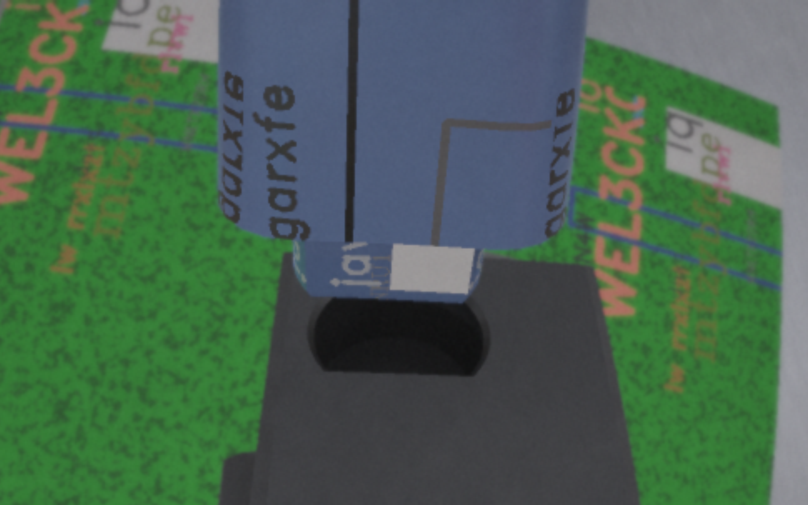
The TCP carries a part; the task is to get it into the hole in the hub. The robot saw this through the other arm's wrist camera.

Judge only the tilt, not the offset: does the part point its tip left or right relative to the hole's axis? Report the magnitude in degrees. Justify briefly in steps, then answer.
Tip at (386, 265)
20 mm back along its center line: (399, 48)
If it were straight, that would be at (394, 53)
The difference has a component of 4.6 px right
At about 14.72 px/mm, that's 4.6 / 14.72 = 0.3 mm
Its tail end leans asin(0.3 / 20) = 1° that way, so its tip points left
Final answer: left, 1 deg
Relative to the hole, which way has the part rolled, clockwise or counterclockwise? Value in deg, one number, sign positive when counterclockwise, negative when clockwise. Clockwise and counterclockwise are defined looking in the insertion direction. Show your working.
Across its tip, its midline runs from (298, 262) to (474, 270)
Matched to the hole, that would run from (298, 262) to (474, 270)
So it's rolled about 0°
Final answer: 0
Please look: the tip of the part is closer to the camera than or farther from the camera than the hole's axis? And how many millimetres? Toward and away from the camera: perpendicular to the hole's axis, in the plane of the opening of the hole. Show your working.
Tip at (386, 265), hole at (399, 330)
Gap along the axis ≈ 12.1 mm
Pushed straight in, it lands at (382, 360)
Its miss has a component of 31.4 px closer to the camera
Scale that way ≈ 7.63 px/mm
Offset = 31.4 / 7.63 = 4.1 mm
Final answer: closer, 4.1 mm
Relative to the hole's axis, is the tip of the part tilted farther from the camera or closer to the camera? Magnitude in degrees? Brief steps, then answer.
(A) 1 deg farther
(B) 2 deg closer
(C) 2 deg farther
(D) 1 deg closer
Tip at (386, 265)
20 mm back along its center line: (399, 48)
If it were straight, that would be at (394, 53)
The difference has a component of 5.3 px farther from the camera
At about 6.45 px/mm, that's 5.3 / 6.45 = 0.8 mm
Its tail end leans asin(0.8 / 20) = 2° that way, so its tip points closer to the camera
Final answer: B
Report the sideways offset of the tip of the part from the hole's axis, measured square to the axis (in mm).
4.3 mm
